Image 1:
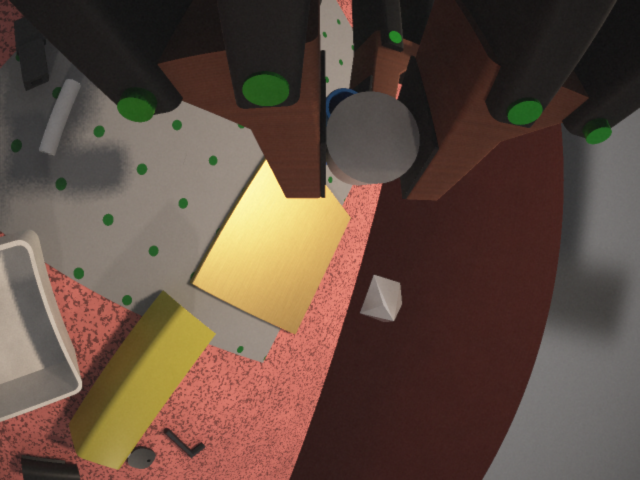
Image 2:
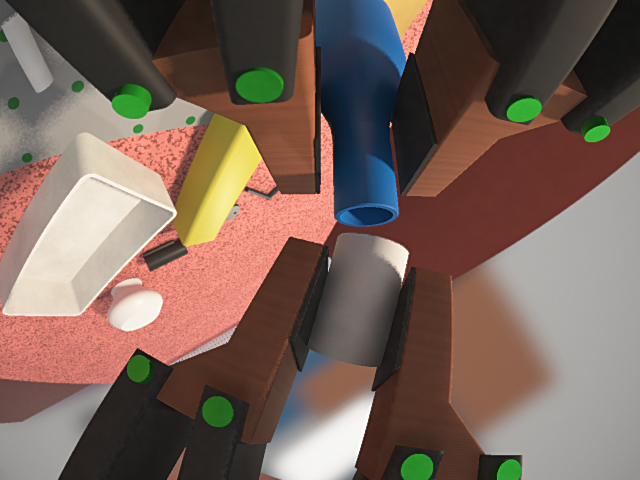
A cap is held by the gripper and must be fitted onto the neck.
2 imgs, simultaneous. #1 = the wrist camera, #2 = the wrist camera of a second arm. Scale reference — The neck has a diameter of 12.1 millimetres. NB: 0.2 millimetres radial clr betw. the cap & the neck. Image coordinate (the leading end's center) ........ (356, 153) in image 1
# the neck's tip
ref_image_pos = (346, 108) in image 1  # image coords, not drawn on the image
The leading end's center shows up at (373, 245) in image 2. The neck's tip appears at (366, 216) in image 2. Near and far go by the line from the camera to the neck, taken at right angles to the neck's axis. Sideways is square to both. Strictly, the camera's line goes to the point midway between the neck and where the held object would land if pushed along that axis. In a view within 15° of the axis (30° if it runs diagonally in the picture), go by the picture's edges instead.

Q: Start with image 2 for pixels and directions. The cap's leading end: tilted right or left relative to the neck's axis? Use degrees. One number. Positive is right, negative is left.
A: 16
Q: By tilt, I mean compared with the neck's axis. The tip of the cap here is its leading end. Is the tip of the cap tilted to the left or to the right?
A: The tip is tilted to the right.
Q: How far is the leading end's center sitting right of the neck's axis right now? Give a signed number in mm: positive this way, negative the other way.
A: 1.1
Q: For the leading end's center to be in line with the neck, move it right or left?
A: Left
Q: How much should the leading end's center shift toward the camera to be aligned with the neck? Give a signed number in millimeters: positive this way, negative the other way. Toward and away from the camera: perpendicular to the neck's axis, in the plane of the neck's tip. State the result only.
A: 12.6
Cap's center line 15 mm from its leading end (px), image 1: (365, 145)
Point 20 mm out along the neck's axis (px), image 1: (380, 84)
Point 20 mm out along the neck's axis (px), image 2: (370, 327)
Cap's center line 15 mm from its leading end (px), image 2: (356, 310)
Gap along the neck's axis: 2.3 mm
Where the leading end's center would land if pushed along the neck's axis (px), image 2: (372, 235)
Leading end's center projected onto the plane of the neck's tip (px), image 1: (353, 154)
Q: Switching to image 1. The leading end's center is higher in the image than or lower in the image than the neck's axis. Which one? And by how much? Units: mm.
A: 11.7 mm lower
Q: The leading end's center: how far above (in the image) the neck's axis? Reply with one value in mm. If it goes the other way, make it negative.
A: -11.7
